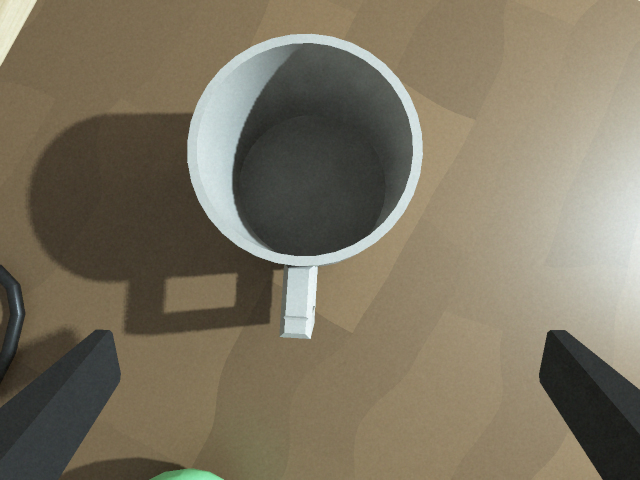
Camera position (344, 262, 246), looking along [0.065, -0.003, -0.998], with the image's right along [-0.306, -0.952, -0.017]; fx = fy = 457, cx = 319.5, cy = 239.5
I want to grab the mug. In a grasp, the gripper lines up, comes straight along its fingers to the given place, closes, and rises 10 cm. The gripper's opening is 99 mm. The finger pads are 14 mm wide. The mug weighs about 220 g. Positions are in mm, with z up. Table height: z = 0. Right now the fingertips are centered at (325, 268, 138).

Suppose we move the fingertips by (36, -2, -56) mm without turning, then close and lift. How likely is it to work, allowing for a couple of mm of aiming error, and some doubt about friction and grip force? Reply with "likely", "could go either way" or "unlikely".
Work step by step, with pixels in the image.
Open fingertips: (165, 227) and (439, 226)
Their height above the table: 82 mm
Way in: clear.
The fingers overlap it by 4 mm from their tips.
They meet a corner or a slope.
That's too steep for friction to hold.
Answer: unlikely

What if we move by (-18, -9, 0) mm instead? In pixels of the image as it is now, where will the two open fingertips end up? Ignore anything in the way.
(177, 418) and (609, 419)

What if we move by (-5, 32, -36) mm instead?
(74, 378) and (393, 379)

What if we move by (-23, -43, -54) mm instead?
(322, 350) and (609, 350)

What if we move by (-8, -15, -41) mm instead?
(225, 340) and (534, 340)
